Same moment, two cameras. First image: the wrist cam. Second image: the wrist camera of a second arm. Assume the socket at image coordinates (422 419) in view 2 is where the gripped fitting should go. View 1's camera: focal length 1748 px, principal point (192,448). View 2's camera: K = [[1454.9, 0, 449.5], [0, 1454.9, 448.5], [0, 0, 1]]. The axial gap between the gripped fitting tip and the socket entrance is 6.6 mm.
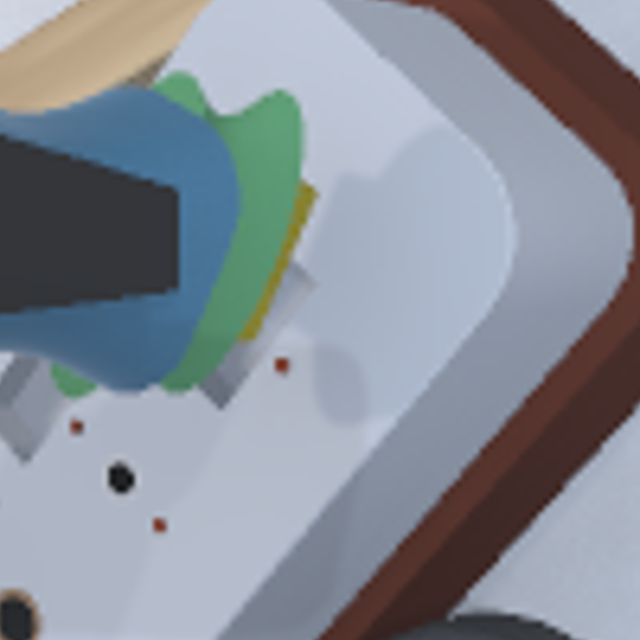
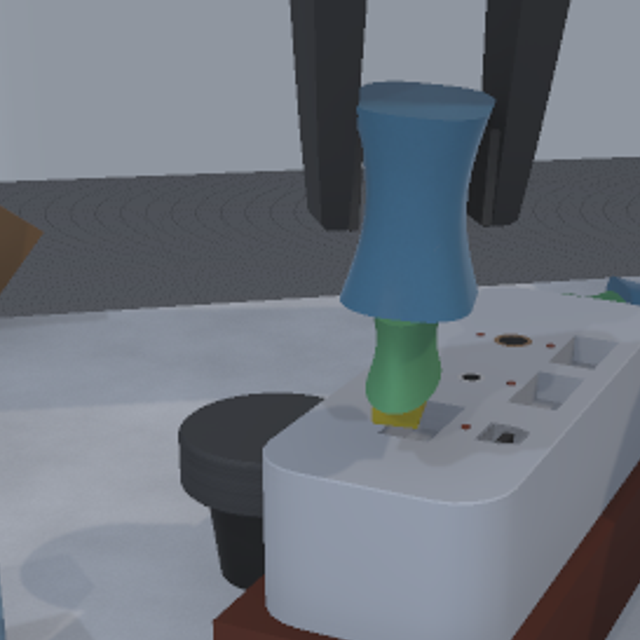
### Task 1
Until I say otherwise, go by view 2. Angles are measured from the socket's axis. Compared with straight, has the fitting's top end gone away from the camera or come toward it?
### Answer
Toward

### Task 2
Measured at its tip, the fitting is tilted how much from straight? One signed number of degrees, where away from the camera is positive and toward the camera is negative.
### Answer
+2°

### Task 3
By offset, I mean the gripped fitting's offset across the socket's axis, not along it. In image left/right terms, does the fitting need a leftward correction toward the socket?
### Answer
No

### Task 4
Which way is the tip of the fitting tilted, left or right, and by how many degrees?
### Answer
Left, 3 degrees

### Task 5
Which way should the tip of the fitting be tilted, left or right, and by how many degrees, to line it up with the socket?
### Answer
Right, 3 degrees

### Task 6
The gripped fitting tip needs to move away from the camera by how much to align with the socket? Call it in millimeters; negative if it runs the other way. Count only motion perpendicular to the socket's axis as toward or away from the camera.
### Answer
10.1

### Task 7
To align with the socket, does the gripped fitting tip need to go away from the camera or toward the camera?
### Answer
away

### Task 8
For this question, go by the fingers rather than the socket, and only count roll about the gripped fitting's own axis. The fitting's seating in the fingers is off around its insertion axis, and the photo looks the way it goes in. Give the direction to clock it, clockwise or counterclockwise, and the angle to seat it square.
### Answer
counterclockwise, 28°

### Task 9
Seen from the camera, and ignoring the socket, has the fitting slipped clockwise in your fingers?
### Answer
Yes

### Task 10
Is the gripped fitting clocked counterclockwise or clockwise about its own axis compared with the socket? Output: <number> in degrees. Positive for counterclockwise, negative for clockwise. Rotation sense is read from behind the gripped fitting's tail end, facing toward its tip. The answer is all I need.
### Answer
15

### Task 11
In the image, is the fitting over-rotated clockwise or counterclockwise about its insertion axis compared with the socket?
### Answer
counterclockwise
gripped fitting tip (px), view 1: (259,249)
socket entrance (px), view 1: (239,318)
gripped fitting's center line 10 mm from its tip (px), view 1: (205,245)
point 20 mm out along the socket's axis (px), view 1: (137,324)
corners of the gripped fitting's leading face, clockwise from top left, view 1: (262,160), (318,192), (256,337), (203,302)
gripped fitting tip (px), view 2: (401,408)
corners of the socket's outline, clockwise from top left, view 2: (377,433), (418,398), (466,407), (428,442)
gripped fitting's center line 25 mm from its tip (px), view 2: (410,288)
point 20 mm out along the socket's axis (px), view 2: (425,327)
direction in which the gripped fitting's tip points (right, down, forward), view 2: [-0.08, 0.90, 0.42]
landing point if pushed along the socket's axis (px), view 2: (401,438)
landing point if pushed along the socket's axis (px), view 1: (290,249)
